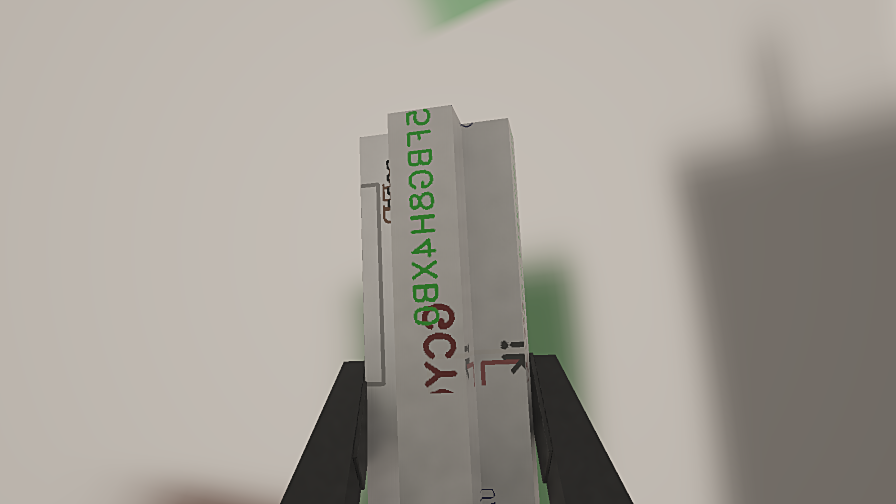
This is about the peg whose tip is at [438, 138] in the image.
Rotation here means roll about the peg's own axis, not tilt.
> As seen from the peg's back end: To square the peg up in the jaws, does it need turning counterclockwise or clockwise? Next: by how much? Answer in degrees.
12° clockwise
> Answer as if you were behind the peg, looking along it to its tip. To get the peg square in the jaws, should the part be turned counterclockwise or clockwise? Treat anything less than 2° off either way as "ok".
Clockwise
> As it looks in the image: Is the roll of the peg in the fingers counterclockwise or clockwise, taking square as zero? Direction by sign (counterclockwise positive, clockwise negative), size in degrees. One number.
12
